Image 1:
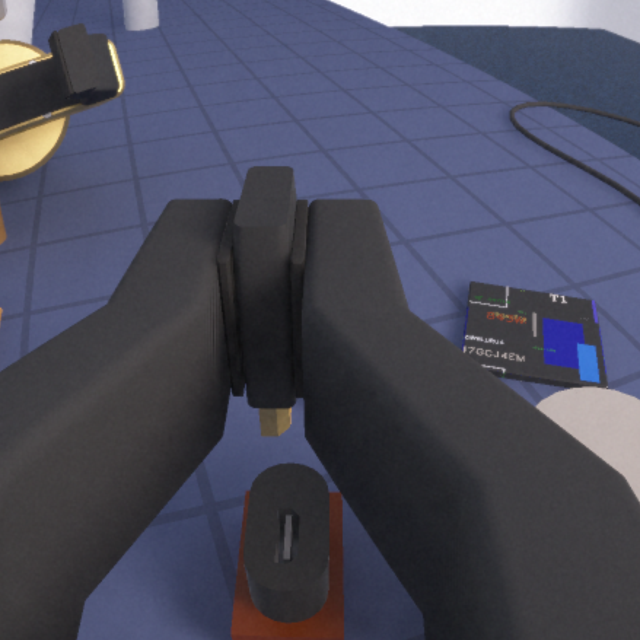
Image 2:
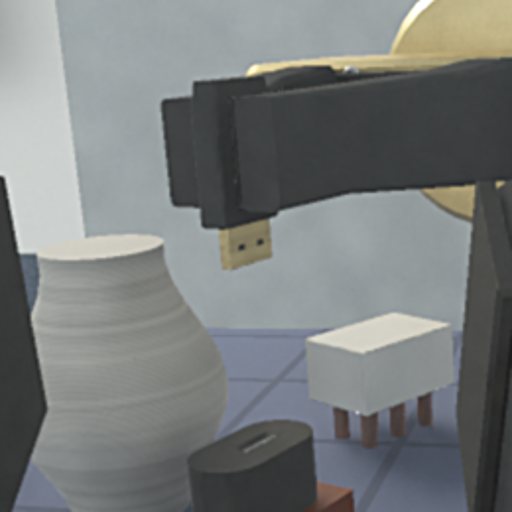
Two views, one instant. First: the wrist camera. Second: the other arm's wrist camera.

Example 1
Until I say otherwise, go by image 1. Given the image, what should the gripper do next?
It's lined up and straight, so guide it straight in.
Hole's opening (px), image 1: (287,534)
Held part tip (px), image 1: (278,405)
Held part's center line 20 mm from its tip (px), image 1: (272,311)
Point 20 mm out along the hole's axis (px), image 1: (283,479)
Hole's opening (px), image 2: (259,439)
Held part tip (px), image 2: (244,263)
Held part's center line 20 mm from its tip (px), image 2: (236,170)
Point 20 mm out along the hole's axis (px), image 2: (252,355)
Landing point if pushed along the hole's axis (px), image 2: (260,439)
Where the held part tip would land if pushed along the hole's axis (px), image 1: (287,535)
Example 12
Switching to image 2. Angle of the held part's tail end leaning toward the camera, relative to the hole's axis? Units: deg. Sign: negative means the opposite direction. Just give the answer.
0
